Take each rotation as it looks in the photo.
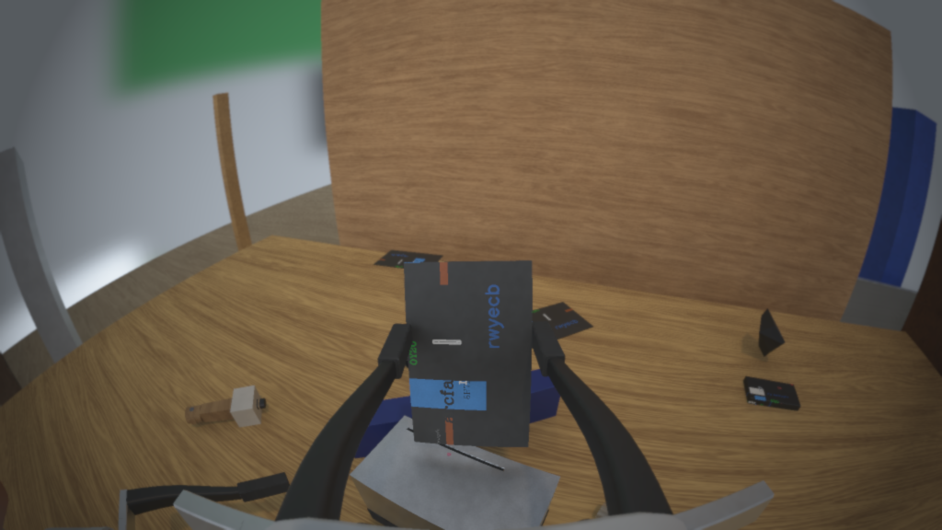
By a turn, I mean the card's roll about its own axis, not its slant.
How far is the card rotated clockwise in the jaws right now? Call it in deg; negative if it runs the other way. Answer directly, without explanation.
7
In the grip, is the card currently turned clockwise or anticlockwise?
clockwise
